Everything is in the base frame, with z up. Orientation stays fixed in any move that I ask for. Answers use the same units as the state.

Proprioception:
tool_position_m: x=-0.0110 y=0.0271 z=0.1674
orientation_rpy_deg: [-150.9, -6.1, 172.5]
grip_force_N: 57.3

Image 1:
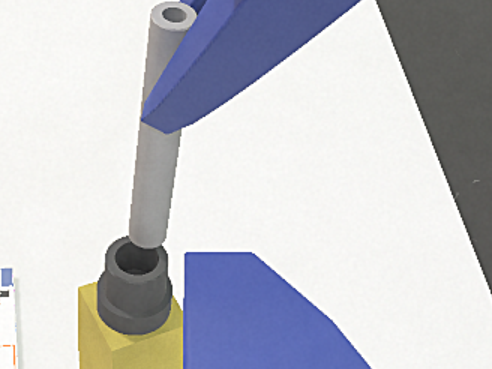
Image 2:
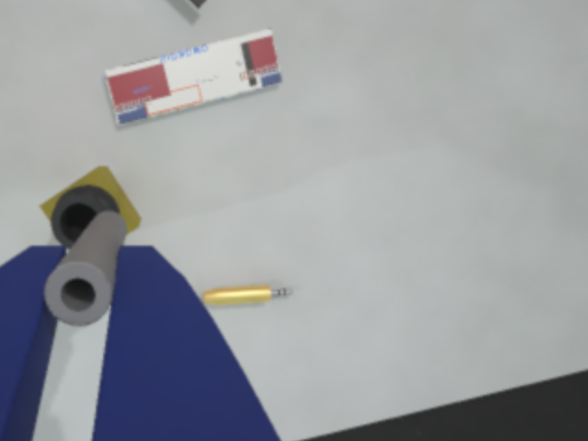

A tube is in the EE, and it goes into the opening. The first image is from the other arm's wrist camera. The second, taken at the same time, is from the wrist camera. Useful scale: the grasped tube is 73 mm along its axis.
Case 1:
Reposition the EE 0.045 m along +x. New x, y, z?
x=0.0340 y=0.0271 z=0.1674
